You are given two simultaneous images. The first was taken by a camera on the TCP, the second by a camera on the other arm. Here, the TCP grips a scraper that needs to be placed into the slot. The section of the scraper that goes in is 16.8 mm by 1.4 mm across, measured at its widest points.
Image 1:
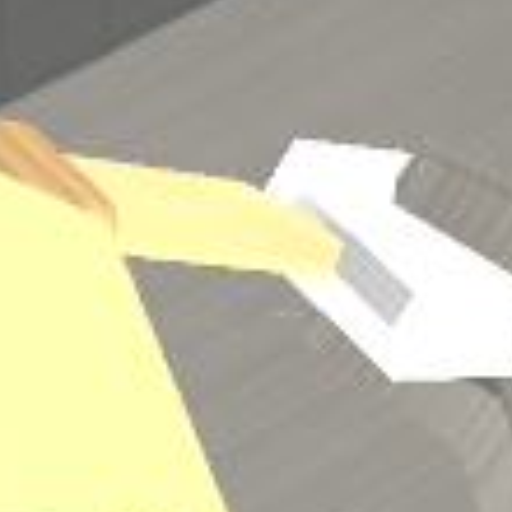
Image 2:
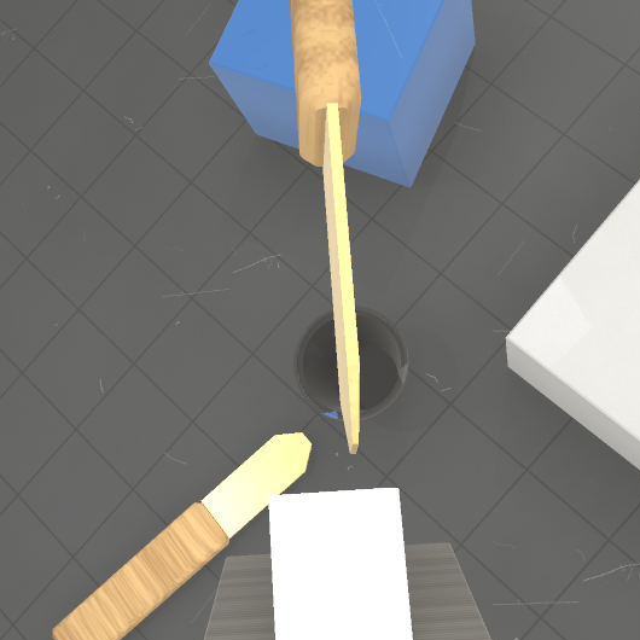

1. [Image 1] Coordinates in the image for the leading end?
[327, 233]
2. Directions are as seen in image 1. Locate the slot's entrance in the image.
[346, 257]
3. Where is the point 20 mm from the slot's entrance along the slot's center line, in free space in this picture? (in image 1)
[244, 250]
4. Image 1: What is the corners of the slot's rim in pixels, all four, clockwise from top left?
[302, 186], [415, 294], [391, 329], [280, 221]
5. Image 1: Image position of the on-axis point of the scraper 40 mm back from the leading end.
[89, 202]
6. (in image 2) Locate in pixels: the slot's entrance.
[334, 506]
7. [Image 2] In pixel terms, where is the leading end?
[354, 449]
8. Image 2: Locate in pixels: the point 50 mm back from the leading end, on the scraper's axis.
[326, 98]
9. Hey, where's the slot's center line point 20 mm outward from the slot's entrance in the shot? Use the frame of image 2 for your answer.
[322, 344]
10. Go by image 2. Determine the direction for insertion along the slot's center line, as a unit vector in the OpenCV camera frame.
[0.06, 0.95, -0.30]
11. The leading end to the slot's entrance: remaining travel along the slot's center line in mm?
6.7 mm
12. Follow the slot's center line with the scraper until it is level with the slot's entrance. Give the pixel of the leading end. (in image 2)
[358, 505]
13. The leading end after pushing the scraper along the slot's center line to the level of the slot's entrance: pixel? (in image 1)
[359, 236]
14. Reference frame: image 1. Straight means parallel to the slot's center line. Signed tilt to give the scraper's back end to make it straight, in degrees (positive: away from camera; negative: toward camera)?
-2°
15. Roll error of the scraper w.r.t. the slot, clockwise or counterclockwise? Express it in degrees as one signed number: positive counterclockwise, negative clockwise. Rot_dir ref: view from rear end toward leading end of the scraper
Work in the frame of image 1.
3
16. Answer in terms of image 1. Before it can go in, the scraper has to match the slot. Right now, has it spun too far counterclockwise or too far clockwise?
counterclockwise
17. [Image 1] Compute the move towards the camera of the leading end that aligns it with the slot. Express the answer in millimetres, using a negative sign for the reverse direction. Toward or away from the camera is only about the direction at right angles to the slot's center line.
-1.5
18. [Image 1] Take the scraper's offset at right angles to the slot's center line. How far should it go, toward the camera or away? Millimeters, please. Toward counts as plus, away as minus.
-1.5 mm
